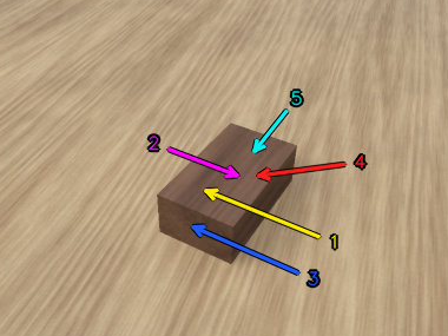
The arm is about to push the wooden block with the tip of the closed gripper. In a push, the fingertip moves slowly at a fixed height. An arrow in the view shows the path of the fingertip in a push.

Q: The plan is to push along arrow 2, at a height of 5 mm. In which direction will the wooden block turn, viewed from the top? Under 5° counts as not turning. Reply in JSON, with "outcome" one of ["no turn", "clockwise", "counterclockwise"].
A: {"outcome": "clockwise"}
